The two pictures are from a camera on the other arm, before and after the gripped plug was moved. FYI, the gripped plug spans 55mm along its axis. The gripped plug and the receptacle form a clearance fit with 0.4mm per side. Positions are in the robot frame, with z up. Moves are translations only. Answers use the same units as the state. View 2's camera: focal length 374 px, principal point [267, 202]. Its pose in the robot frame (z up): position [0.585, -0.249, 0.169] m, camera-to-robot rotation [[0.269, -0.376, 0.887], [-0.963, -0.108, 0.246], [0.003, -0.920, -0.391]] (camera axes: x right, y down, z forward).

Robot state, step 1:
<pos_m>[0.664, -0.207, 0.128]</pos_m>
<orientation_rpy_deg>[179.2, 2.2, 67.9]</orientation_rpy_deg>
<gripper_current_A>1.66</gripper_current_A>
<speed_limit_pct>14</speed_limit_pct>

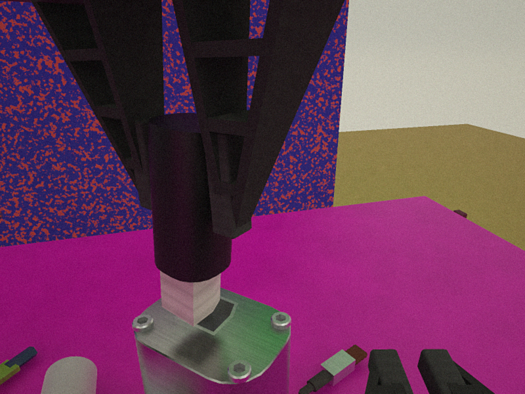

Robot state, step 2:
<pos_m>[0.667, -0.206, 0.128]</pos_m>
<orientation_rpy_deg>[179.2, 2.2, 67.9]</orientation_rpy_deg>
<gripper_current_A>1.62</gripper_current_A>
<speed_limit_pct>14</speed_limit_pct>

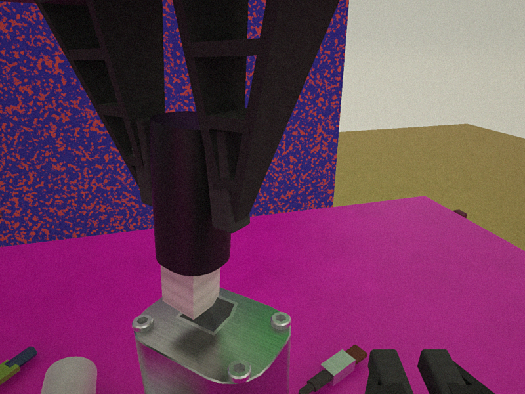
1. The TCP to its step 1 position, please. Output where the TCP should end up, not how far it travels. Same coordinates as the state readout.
[0.664, -0.207, 0.128]
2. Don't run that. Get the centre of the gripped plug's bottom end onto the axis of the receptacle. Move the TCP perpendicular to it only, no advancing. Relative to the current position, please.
[0.005, -0.003, 0.000]
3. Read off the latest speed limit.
14%
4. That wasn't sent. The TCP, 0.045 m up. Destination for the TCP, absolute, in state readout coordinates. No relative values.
[0.667, -0.206, 0.173]
